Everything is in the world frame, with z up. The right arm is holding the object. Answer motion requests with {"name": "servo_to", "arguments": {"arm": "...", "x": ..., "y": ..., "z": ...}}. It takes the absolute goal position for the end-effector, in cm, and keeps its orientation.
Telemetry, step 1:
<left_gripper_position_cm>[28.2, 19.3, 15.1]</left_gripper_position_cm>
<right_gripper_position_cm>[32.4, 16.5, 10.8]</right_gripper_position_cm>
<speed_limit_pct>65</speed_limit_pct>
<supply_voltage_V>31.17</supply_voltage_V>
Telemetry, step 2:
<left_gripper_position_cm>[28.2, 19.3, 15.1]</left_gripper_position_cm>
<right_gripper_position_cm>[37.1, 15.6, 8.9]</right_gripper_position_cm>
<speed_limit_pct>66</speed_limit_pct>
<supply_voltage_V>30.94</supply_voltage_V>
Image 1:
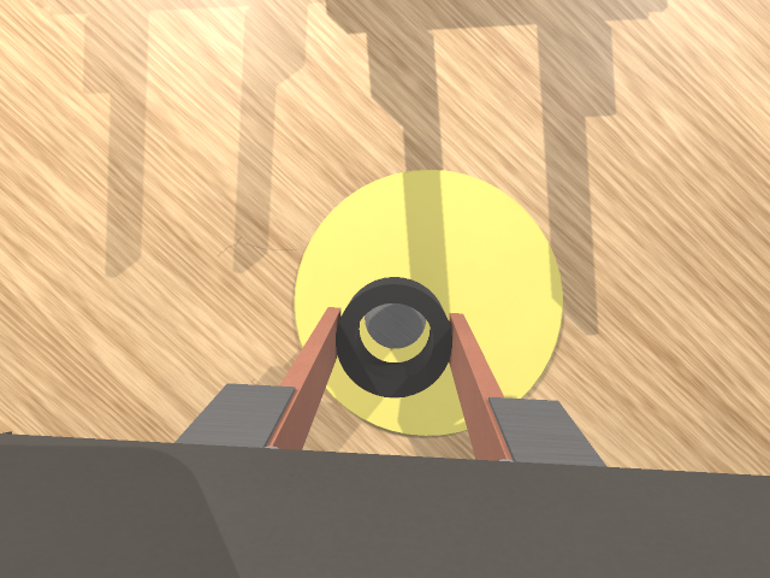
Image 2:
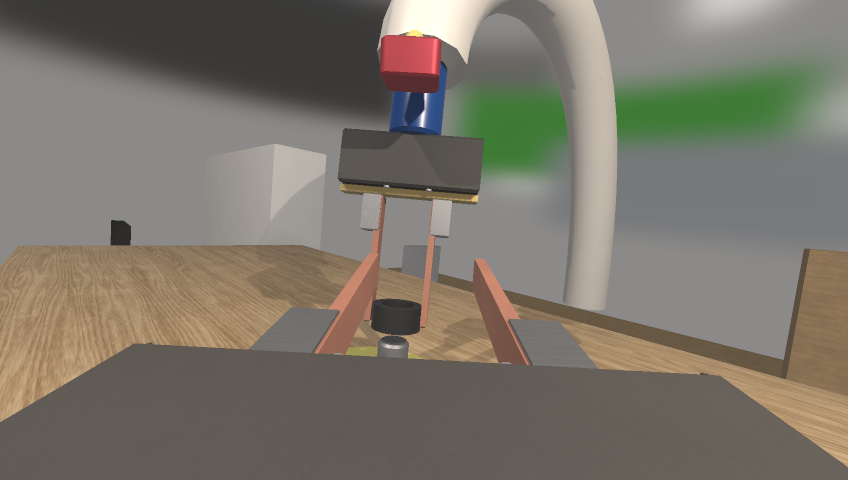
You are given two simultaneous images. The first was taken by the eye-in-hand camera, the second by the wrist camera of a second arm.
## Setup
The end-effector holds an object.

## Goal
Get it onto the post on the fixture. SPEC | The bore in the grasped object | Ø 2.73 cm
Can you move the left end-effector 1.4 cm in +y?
{"name": "servo_to", "arguments": {"arm": "left", "x": 28.2, "y": 20.7, "z": 15.1}}
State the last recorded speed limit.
66%
